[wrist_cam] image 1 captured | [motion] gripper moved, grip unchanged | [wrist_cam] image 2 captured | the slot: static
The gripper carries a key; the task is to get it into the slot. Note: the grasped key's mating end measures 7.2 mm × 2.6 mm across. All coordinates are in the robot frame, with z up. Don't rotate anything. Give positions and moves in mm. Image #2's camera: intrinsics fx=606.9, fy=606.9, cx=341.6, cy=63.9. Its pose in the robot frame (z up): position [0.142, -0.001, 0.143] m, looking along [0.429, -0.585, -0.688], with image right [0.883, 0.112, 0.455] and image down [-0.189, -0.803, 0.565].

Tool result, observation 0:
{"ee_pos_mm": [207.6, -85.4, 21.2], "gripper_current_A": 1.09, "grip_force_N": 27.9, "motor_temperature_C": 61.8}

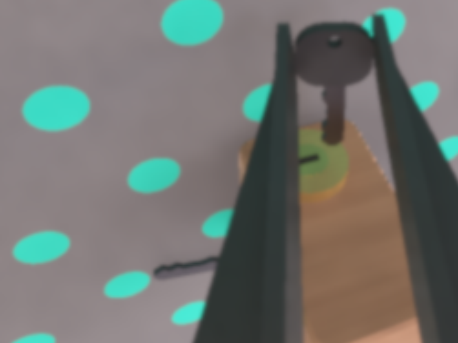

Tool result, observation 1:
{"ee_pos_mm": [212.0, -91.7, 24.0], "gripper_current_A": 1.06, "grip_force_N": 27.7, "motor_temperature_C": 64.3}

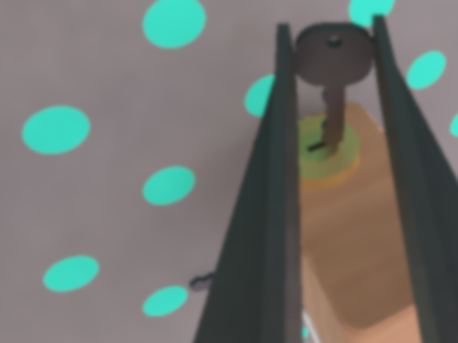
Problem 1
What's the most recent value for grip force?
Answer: 27.7 N

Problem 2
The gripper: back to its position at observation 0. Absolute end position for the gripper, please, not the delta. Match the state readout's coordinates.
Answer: [207.6, -85.4, 21.2]

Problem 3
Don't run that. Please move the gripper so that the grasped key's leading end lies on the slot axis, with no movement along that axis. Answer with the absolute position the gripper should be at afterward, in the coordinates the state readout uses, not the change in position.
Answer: [207.9, -92.5, 22.1]

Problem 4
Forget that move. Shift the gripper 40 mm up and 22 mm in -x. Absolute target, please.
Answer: [190.0, -91.7, 64.0]
